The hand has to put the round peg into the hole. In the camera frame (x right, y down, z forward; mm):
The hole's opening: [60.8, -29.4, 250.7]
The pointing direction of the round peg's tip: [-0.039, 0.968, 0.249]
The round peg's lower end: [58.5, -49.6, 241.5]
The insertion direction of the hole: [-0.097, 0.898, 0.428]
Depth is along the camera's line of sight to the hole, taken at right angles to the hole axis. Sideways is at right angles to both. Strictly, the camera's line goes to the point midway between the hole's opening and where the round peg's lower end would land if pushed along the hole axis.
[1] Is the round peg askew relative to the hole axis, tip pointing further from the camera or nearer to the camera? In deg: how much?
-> 10 degrees nearer

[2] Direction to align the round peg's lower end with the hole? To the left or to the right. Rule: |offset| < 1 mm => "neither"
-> Right

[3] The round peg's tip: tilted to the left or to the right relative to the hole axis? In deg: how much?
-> 6 degrees right
